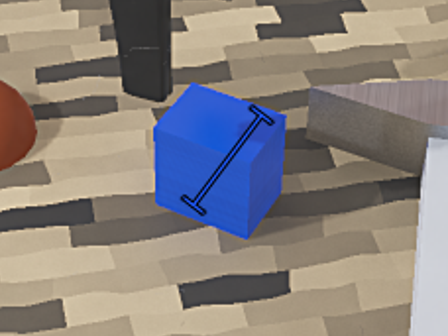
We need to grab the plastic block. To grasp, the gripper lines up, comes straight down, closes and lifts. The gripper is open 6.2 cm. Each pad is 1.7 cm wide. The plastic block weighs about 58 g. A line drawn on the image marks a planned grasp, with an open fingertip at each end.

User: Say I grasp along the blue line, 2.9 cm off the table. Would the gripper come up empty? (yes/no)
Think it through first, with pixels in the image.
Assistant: Open fingertips: (193, 205) and (261, 115)
Way in: clear.
The fingers overlap it by 1.5 cm from their tips.
Width at the pads: 3.2 cm
Once gripped, the pads press on it head-on.
Weight: about 58 g
Center of mass: (219, 160), 0.6 cm horizontally from the middle of where it's gripped
The pads can hold that.
Answer: no
